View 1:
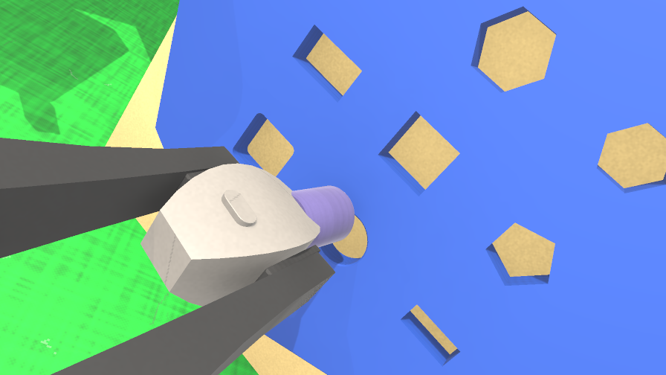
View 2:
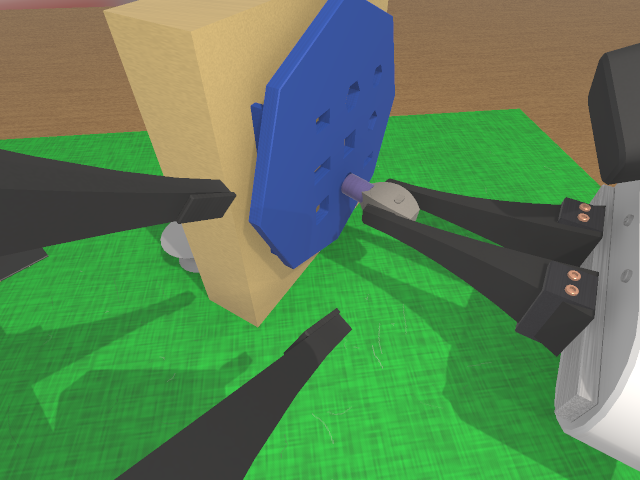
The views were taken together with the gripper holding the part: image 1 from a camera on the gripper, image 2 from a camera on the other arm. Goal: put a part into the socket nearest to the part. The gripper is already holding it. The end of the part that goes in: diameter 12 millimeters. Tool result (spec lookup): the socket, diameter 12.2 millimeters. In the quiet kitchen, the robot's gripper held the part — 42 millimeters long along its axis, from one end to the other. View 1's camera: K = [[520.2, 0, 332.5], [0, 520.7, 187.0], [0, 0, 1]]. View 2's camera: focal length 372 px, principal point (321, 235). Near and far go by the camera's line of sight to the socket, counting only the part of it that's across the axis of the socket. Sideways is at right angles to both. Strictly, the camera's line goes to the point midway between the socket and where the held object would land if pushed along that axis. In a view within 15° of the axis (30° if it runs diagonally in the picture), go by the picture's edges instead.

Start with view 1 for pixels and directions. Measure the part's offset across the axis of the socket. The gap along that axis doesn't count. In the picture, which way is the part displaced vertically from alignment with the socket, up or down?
Up
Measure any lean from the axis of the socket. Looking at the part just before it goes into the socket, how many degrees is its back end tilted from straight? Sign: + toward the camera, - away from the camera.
-6°
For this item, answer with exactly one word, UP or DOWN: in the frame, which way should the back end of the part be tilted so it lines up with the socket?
DOWN
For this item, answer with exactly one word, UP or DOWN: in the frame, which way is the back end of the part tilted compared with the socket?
UP
